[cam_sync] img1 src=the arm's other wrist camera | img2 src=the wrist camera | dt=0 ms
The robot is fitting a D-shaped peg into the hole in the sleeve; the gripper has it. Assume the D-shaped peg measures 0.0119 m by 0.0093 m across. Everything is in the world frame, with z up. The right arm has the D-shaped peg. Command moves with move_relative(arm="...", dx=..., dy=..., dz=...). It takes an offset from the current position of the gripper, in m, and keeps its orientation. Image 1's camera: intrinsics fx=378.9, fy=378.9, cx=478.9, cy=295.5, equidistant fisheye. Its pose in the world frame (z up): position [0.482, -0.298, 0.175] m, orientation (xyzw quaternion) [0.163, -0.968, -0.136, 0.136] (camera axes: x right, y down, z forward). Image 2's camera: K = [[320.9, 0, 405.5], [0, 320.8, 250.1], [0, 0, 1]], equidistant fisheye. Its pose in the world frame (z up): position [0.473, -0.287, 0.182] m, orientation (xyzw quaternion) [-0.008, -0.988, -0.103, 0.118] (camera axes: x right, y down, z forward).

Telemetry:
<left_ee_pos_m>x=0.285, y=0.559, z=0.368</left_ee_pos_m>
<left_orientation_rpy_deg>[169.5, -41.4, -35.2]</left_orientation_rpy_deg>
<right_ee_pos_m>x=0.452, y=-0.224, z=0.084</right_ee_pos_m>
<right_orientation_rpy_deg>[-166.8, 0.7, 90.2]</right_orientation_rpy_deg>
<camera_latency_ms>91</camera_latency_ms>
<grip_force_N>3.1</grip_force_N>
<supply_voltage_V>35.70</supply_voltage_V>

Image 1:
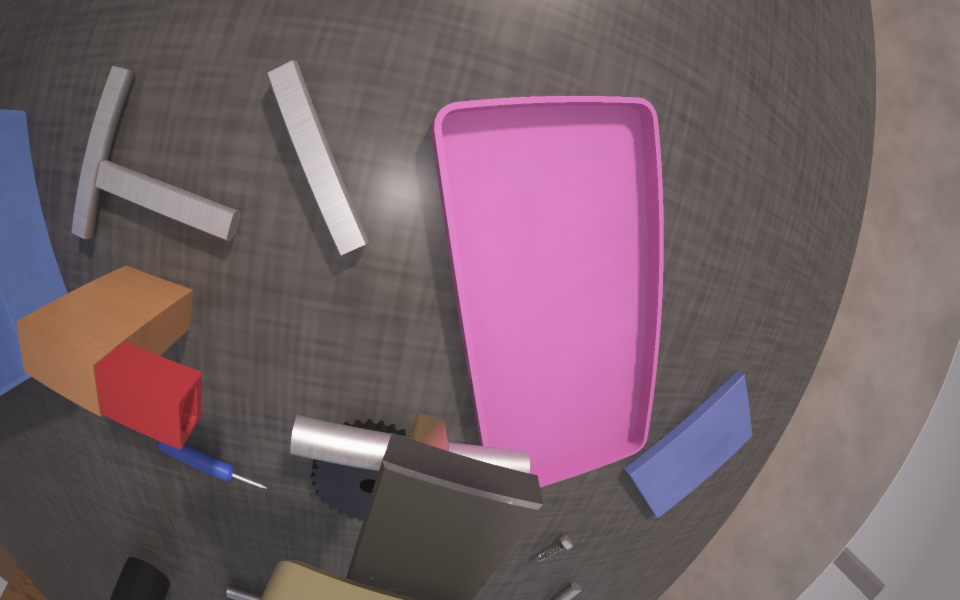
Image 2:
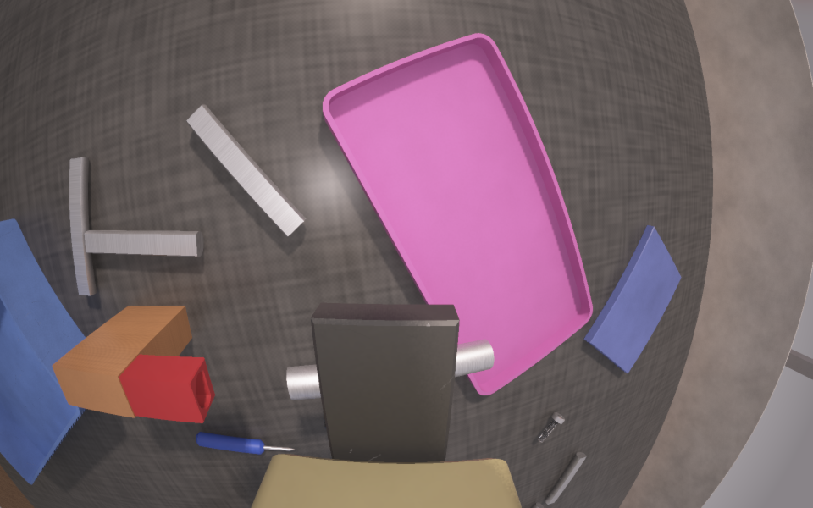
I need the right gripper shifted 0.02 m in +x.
move_relative(arm="right", dx=0.020, dy=0.000, dz=0.000)
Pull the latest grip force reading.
3.1 N
